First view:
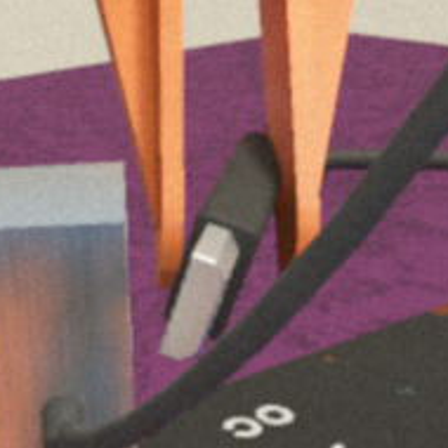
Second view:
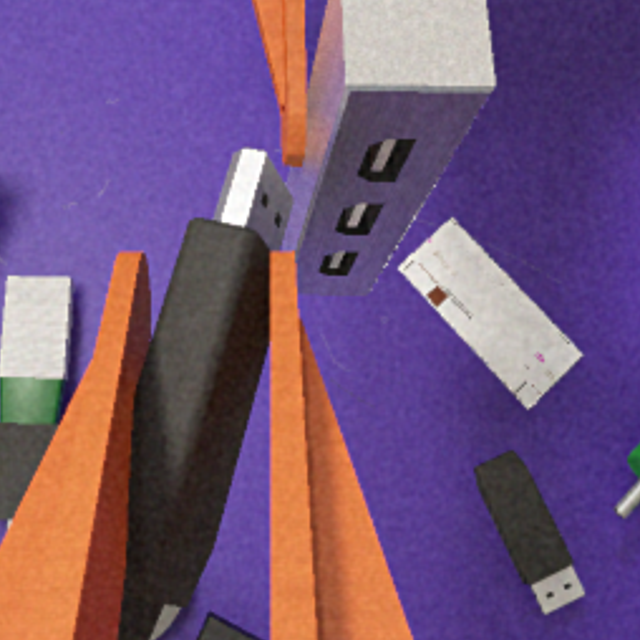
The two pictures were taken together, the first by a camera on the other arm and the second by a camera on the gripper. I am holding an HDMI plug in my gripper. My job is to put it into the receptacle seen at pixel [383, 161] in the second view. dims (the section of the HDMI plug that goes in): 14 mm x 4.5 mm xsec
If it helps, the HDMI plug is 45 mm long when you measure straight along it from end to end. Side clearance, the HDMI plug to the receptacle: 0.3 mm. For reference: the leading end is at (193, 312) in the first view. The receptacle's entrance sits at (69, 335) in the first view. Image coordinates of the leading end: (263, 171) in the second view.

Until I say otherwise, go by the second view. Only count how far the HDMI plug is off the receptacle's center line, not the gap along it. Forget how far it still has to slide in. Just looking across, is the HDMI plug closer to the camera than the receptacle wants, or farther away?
closer
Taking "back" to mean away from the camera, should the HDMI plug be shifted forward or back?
back
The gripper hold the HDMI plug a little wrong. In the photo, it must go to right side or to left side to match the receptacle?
Right side
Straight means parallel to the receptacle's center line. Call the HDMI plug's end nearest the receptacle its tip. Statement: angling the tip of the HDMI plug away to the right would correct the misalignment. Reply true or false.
false
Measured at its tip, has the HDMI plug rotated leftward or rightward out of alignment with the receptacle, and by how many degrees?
Rightward, 16.2°
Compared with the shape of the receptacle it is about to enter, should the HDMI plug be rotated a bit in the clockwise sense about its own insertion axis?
Yes
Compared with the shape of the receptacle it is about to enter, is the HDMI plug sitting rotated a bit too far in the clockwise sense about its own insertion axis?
No
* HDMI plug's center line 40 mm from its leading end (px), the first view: (251, 189)
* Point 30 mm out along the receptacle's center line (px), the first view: (77, 229)
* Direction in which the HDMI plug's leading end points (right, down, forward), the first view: [-0.33, 0.49, -0.81]
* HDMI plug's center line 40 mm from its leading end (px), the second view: (155, 538)
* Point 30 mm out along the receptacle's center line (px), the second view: (400, 432)
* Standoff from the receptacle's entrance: 2 mm
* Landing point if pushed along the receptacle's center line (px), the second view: (262, 155)
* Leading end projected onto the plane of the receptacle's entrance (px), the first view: (194, 320)
